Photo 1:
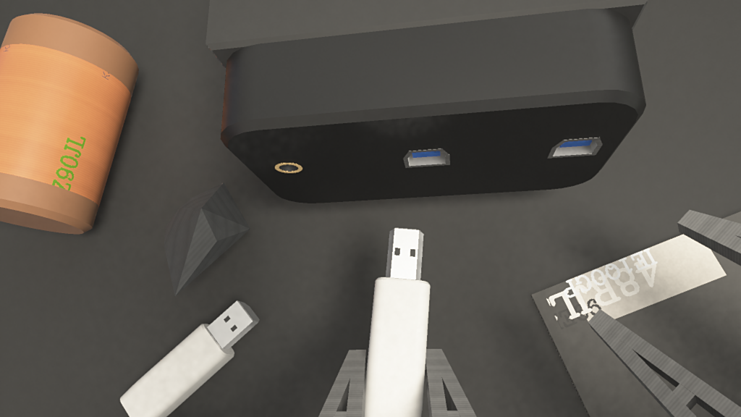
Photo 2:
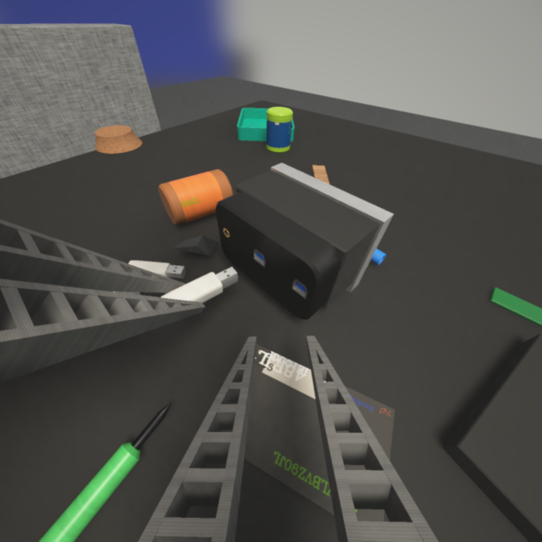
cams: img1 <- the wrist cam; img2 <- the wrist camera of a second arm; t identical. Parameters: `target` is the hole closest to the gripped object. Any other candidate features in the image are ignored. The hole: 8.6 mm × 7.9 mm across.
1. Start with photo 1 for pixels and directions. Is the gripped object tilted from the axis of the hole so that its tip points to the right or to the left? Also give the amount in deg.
Right, 6°

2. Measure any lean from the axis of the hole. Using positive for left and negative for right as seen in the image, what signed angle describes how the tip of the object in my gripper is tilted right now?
-6°

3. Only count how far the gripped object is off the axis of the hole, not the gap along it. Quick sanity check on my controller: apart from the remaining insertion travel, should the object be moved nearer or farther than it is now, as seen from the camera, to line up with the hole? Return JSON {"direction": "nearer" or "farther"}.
{"direction": "nearer"}

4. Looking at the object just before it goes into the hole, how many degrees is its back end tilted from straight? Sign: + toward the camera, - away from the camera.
+2°

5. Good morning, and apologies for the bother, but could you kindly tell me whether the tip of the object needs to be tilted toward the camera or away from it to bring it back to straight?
Toward

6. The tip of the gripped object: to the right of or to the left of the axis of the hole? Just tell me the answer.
Left
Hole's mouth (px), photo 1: [426, 158]
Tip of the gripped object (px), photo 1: [406, 232]
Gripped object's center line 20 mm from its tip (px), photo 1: [399, 317]
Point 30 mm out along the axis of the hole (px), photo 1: [432, 288]
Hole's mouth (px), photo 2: [259, 257]
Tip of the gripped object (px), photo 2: [234, 273]
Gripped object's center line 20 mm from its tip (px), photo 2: [205, 287]
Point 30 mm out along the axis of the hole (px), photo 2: [219, 283]
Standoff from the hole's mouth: 16 mm
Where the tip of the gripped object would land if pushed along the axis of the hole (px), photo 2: [253, 261]
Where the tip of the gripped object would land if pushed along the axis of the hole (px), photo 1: [404, 171]

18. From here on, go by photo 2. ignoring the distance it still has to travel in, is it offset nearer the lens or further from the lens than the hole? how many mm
further from the lens, 9 mm

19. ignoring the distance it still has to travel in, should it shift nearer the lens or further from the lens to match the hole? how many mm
nearer the lens, 9 mm
